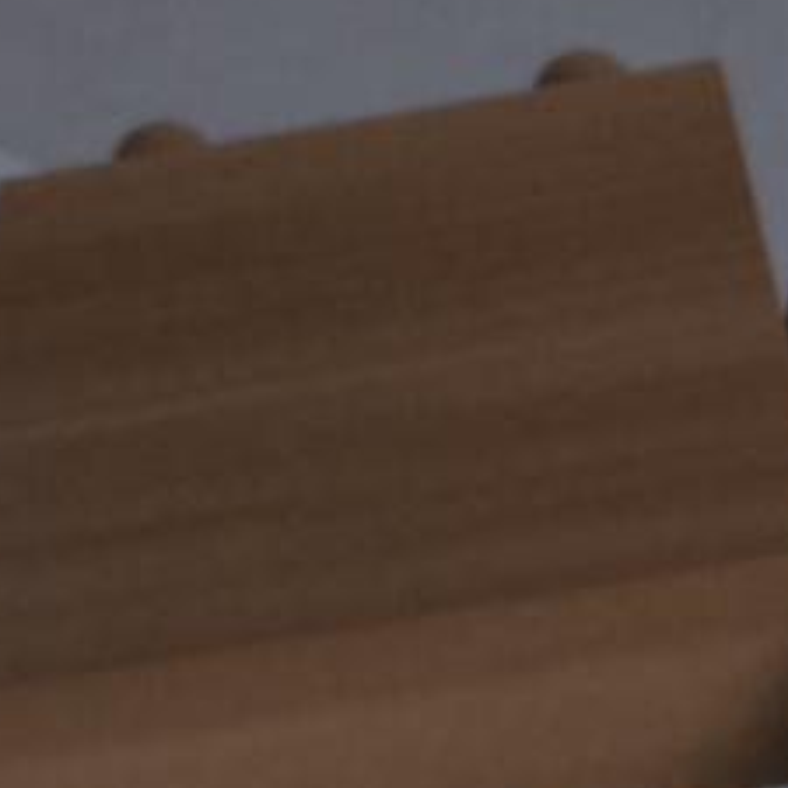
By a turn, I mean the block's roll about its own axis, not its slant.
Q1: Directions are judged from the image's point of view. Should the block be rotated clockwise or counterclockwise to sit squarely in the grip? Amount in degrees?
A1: 10° clockwise
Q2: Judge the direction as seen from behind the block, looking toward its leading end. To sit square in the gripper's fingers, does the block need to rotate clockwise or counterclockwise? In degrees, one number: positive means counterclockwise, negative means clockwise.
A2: -10
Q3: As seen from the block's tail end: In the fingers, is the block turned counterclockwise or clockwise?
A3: counterclockwise
